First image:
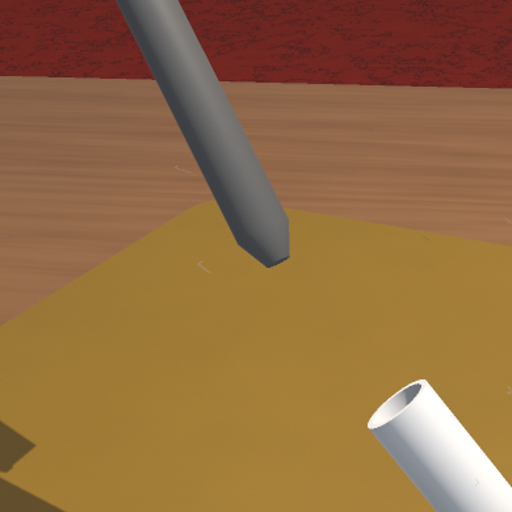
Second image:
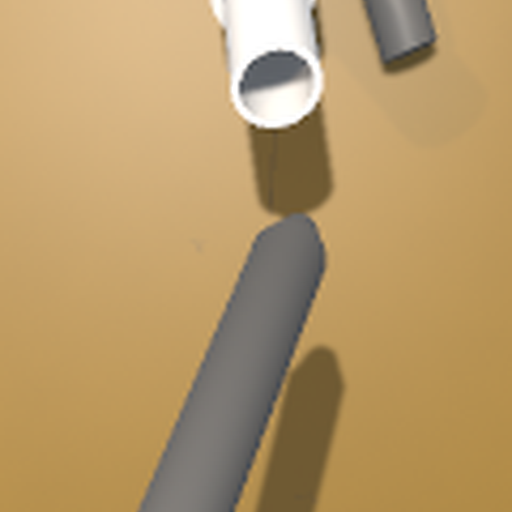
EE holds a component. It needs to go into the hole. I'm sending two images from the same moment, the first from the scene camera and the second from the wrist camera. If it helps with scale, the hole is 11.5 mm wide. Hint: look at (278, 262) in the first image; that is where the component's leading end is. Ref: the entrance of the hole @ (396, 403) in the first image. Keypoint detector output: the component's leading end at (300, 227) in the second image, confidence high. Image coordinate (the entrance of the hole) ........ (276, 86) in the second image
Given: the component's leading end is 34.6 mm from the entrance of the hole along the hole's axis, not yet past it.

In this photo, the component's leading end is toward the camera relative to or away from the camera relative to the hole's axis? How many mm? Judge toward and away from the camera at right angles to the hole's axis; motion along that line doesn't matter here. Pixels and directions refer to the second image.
0.3 mm away

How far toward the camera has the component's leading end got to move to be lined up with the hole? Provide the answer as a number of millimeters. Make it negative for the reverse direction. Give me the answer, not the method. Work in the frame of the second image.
0.3

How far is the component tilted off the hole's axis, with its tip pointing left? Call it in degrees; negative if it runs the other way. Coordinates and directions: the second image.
-19
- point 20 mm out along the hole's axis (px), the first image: (330, 321)
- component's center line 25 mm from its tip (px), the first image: (217, 141)
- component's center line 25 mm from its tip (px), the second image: (252, 348)
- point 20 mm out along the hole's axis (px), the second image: (286, 163)
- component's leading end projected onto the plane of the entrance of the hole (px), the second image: (281, 86)
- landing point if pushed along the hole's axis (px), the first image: (394, 406)

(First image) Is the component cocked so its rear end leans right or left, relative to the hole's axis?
right
